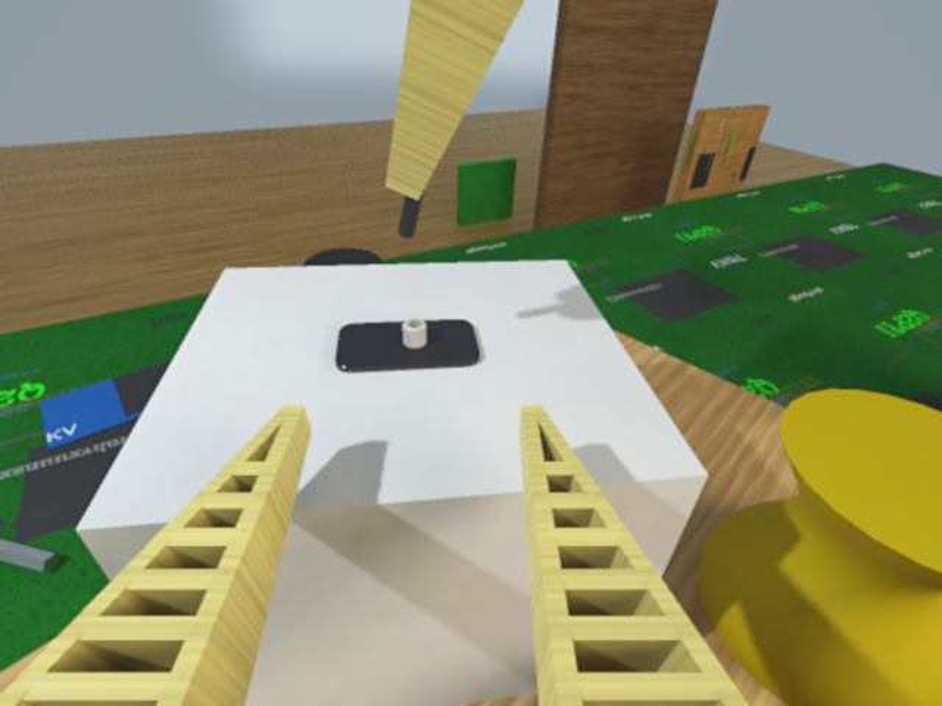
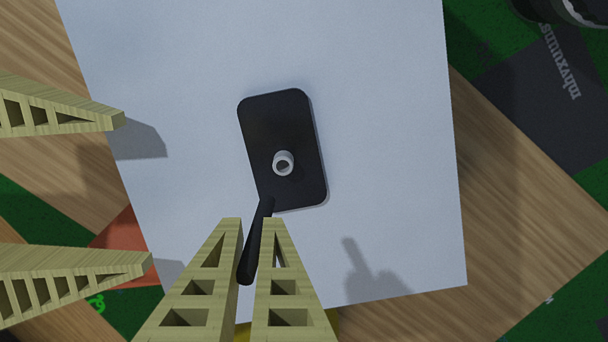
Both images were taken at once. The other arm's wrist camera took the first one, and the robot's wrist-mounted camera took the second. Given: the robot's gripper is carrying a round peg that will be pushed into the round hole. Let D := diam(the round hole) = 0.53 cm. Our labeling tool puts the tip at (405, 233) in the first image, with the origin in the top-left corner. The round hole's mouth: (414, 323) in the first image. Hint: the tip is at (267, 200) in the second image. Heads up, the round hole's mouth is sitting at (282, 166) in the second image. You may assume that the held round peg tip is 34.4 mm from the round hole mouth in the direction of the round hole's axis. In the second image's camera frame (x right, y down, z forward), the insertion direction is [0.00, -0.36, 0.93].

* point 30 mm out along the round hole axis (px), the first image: (411, 243)
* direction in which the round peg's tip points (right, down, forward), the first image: [-0.27, 0.70, 0.67]
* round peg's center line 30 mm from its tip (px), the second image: (246, 272)
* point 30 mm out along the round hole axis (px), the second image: (278, 198)
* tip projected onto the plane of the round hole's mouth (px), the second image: (274, 163)
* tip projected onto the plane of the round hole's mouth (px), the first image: (409, 328)
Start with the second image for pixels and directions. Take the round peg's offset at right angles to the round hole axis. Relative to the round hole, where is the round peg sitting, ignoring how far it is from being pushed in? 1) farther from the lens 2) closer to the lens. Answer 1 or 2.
2
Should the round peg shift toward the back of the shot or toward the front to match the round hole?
Toward the back
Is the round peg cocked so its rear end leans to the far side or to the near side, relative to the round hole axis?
far side
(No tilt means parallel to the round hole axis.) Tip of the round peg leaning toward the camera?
Yes
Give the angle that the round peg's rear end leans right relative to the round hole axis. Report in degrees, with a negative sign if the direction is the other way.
-4.7
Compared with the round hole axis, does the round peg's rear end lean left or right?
left
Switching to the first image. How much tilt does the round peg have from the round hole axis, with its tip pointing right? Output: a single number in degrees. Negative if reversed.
-12.4
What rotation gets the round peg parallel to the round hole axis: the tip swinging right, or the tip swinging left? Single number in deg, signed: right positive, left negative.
+12.4
